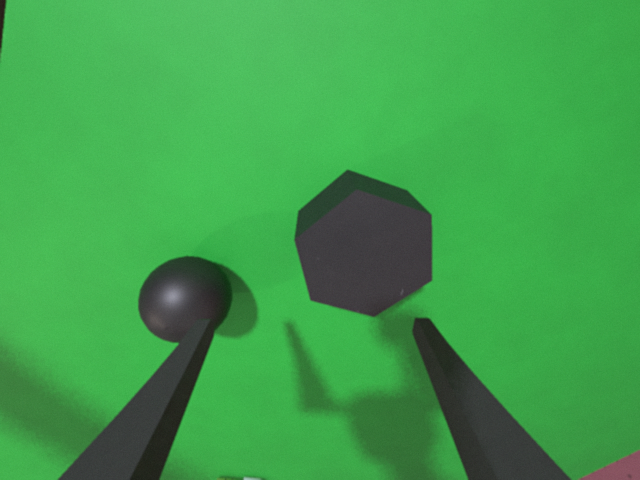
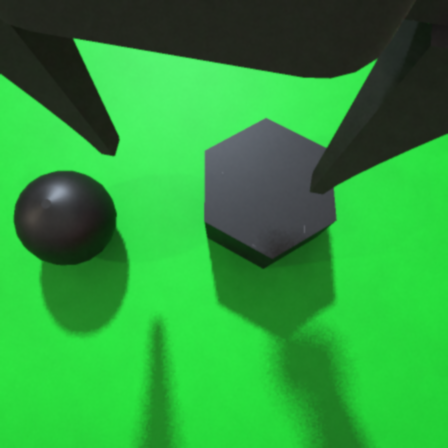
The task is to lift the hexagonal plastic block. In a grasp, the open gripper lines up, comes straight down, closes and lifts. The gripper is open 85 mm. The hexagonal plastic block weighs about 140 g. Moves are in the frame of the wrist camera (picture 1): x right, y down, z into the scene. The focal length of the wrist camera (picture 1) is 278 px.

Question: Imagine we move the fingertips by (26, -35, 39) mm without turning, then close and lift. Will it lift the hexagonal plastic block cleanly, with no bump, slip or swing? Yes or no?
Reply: Yes

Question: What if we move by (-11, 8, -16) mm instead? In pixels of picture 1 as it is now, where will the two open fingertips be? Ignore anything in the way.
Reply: (165, 361) and (398, 358)

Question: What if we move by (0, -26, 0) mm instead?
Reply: (213, 265) and (413, 264)

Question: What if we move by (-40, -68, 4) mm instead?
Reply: (124, 168) and (319, 168)

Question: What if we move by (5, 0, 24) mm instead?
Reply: (240, 311) and (406, 310)

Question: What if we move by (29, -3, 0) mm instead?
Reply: (282, 319) and (481, 317)

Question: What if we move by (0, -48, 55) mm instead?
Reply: (247, 220) and (383, 220)
